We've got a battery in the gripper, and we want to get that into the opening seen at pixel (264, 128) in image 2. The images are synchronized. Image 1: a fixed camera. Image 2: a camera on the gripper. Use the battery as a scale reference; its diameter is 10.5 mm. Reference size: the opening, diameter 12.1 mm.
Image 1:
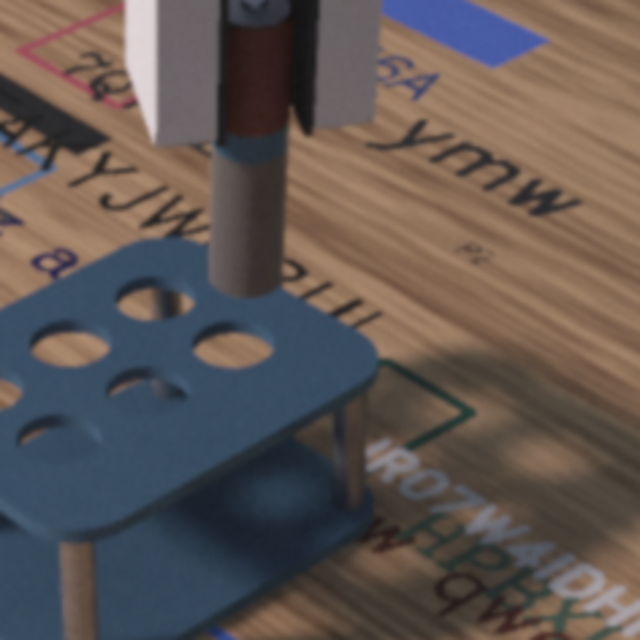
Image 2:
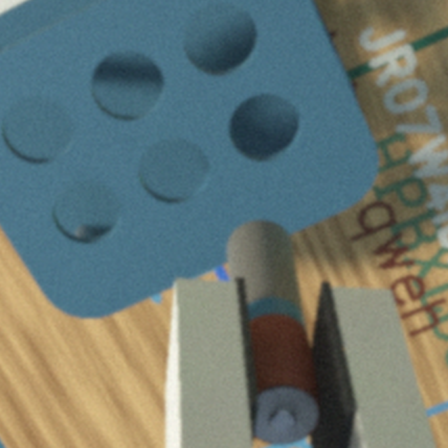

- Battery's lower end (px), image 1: [245, 277]
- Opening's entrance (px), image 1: [233, 343]
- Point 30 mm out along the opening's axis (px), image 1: [232, 168]
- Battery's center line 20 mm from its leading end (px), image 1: [249, 159]
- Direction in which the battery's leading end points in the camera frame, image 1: [0.03, 0.73, 0.68]
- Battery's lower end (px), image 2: [259, 247]
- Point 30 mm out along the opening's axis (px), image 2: [279, 201]
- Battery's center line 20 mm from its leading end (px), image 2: [268, 316]
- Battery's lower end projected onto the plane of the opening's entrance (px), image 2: [251, 196]
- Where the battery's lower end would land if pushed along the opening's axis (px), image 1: [246, 393]

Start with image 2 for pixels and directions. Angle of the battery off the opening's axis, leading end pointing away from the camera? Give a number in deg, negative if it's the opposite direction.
-4

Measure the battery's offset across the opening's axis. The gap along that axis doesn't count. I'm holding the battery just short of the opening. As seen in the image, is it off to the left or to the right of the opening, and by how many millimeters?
To the left, 4.2 mm

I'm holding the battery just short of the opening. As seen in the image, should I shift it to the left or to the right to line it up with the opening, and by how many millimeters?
To the right, 4.2 mm

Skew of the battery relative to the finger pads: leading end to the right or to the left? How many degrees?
0°

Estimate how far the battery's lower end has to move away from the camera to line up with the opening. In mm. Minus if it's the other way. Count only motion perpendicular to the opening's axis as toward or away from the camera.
-12.0

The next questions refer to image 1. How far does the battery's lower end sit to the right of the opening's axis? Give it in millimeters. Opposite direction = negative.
1.8

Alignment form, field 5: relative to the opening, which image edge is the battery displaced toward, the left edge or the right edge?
Right edge
